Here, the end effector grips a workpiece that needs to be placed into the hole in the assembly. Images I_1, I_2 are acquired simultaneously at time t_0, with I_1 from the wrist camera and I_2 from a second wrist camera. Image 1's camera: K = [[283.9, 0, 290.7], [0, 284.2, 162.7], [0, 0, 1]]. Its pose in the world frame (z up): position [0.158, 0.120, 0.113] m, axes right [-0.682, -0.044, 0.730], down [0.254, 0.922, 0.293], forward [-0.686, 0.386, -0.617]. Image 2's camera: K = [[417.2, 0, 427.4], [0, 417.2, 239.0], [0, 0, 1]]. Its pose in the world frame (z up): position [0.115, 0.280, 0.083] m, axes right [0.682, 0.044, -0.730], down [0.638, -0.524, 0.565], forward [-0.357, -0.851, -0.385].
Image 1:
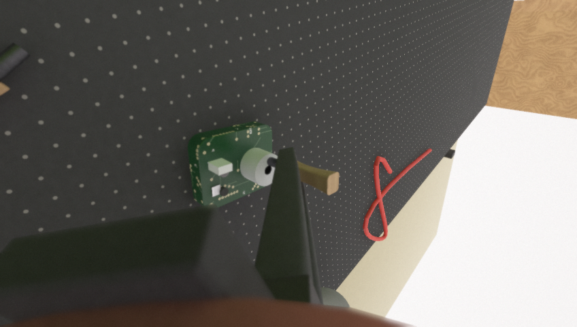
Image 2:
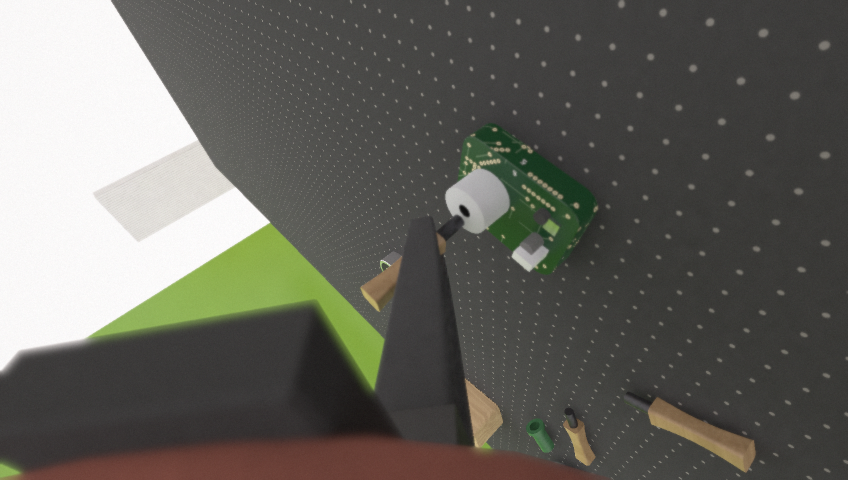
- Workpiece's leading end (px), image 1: (270, 161)
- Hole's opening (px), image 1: (268, 170)
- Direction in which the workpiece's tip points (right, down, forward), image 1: [-0.71, -0.24, 0.67]
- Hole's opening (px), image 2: (464, 211)
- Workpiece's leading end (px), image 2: (459, 219)
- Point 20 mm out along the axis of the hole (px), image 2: (415, 248)
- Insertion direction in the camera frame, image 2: [0.73, -0.56, 0.39]
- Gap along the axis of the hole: 0.7 mm
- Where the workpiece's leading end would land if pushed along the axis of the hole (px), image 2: (461, 218)
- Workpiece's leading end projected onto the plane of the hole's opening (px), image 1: (269, 160)
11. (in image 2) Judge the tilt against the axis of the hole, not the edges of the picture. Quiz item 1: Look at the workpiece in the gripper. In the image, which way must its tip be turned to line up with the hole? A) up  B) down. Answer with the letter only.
B
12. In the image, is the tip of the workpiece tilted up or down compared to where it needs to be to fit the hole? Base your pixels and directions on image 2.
up
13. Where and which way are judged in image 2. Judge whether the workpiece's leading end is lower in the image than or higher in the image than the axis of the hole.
Lower
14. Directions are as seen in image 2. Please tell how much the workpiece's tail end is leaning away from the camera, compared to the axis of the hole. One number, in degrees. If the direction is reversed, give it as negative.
3
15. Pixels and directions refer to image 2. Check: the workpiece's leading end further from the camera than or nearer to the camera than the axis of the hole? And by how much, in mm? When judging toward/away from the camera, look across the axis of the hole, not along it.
Further, 4.6 mm
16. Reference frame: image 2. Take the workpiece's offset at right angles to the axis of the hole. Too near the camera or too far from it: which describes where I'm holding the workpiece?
Too far from it.
